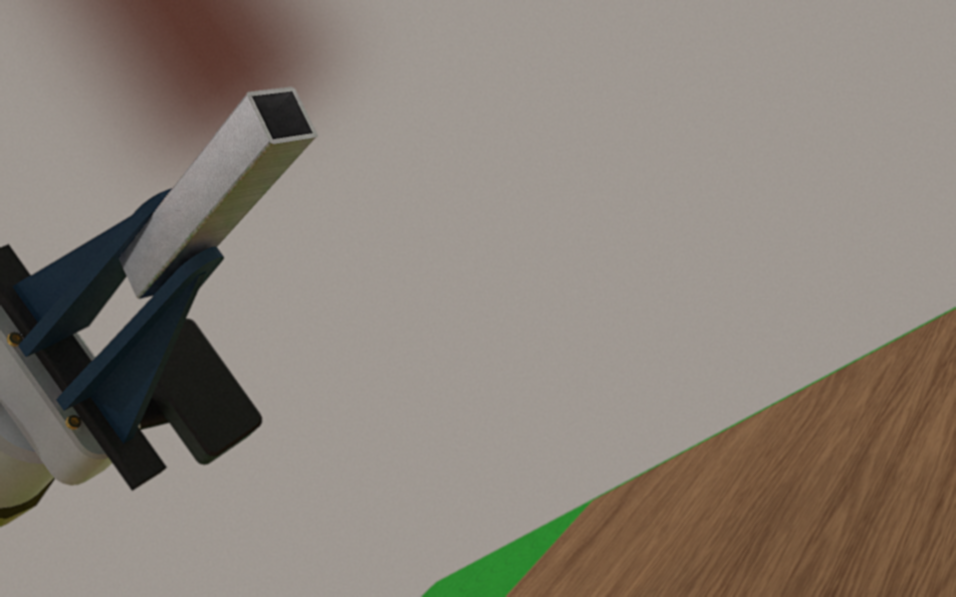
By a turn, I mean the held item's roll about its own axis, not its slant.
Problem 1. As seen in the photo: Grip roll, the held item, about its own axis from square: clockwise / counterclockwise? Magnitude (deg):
Clockwise, 12 degrees
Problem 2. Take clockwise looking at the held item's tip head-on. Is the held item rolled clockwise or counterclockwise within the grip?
Clockwise
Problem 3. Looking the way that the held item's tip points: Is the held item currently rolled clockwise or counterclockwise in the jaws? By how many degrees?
Counterclockwise, 12 degrees
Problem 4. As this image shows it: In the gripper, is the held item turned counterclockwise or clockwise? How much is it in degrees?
Clockwise, 12 degrees
